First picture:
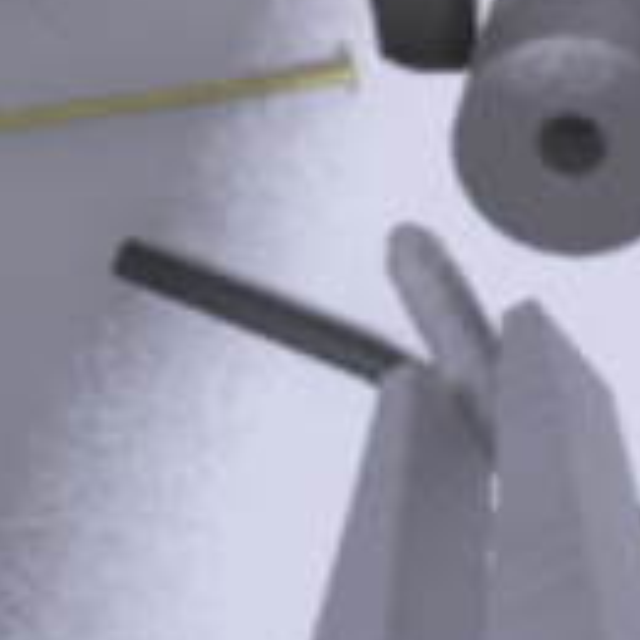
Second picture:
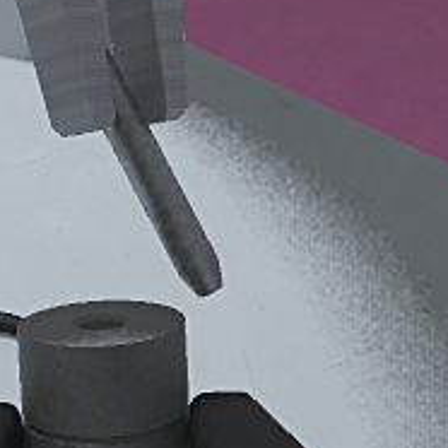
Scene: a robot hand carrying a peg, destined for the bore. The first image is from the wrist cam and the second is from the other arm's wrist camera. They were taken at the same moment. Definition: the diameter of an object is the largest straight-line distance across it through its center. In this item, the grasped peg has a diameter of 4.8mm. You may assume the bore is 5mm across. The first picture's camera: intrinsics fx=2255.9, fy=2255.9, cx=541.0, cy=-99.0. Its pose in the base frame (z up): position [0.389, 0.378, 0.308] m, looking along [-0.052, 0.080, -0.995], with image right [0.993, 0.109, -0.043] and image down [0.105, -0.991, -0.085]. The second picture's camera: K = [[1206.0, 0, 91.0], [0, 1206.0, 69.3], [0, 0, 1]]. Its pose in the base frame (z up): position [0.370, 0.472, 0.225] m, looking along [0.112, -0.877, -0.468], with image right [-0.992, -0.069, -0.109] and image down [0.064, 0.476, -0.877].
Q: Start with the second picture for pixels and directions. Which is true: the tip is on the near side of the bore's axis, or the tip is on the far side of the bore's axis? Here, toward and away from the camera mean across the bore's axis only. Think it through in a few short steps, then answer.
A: The second picture: tip at [211, 290], bore at [100, 321]
The first picture: tip at [406, 240], bore at [571, 149]
Let g be the gap along the axis, d the offset away from the second picture's camera, and s the offset to the right in the second picture
s ≈ 12.1 mm
In the second picture it looks 2.7 mm out along the axis: 0.96 g + 0.26 d - 0.01 s = 2.7
In the first picture it looks 9.0 mm out along the axis: 0.44 g + 0.88 d + 0.14 s = 9.0
Solving: g = 0.8 mm, d = 7.9 mm
Answer: far side

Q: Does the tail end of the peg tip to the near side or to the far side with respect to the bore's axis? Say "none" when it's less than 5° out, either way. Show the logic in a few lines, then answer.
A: If it were straight, the peg would be seen about 76° from end-on
It's seen about 78° from end-on
Its tail end leans 78 - 76 = 2° to the far side, so its tip points to the near side
Answer: none

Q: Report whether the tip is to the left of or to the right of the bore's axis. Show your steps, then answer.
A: Tip at [211, 290], bore at [100, 321]
Gap along the axis ≈ 0.8 mm
Pushed straight in, it lands at [211, 297]
Its miss has a component of 111.6 px right
Scale that way ≈ 9.24 px/mm
Offset = 111.6 / 9.24 = 12.1 mm
Answer: right

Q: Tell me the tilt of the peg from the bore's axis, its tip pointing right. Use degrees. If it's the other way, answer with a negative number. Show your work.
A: Tip at [211, 290]
20 mm back along its center line: [127, 131]
If it were straight, that would be at [201, 112]
The difference has a component of 75.1 px left
At about 9.04 px/mm, that's 75.1 / 9.04 = 8.3 mm
Its tail end leans asin(8.3 / 20) = 25° that way, so its tip points right
Answer: 25
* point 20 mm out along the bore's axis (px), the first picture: [544, 285]
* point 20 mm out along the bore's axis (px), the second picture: [90, 133]
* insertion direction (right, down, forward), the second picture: [0.06, 1.00, 0.06]
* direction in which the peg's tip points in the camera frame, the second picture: [0.46, 0.89, 0.01]
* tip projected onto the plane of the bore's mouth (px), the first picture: [407, 235]

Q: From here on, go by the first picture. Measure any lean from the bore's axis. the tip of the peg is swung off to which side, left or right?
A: left

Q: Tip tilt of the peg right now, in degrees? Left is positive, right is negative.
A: +24°
